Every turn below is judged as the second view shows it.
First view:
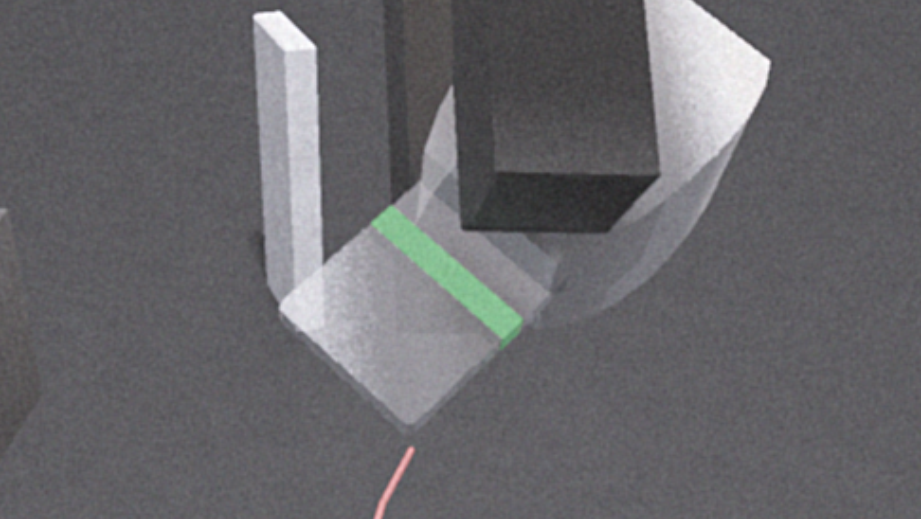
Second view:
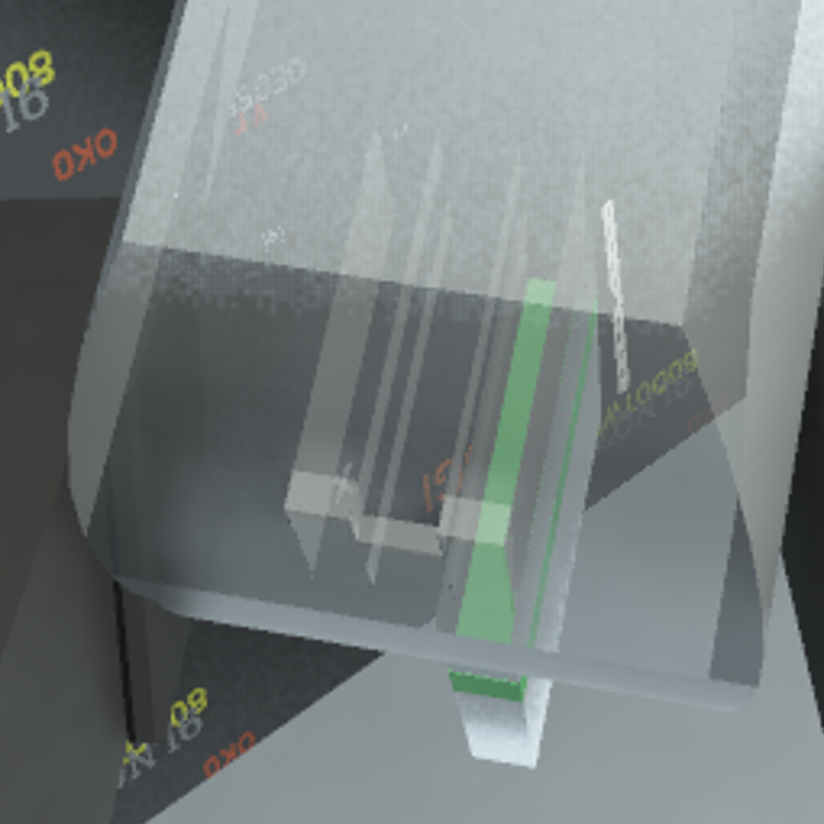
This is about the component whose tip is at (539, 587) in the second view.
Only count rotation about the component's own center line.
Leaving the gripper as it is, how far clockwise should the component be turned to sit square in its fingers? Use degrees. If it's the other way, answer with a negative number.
-12
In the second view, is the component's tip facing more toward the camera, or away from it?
away
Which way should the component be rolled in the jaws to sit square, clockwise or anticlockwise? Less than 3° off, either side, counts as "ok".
anticlockwise
